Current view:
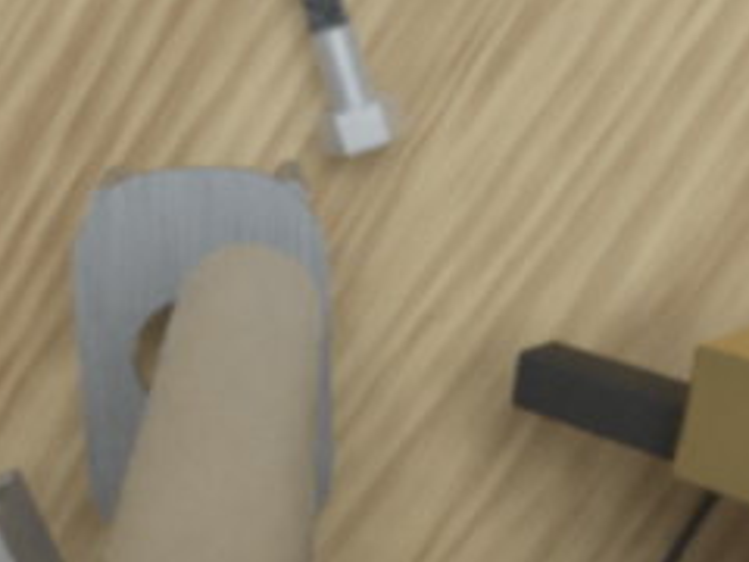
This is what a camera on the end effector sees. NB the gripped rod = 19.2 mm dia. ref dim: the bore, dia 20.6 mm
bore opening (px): [196, 358]
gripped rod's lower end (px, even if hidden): [249, 306]
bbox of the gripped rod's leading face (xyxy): [193, 252, 306, 357]
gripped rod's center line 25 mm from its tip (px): [237, 387]
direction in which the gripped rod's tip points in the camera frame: [0.03, -0.37, 0.93]
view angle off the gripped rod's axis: 23 deg
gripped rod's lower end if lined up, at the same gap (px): [183, 442]
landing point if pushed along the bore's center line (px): [253, 241]
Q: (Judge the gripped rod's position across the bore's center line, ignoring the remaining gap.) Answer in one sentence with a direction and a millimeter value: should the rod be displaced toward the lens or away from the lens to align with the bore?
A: It should be displaced 20 mm away from the lens.
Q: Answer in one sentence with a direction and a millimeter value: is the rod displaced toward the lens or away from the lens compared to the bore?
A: It is displaced 20 mm toward the lens.
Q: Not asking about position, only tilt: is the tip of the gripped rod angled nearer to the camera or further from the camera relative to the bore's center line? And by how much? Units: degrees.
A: 7 deg nearer
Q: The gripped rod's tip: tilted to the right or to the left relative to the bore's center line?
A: right
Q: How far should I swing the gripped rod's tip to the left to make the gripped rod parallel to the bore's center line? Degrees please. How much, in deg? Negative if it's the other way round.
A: 2
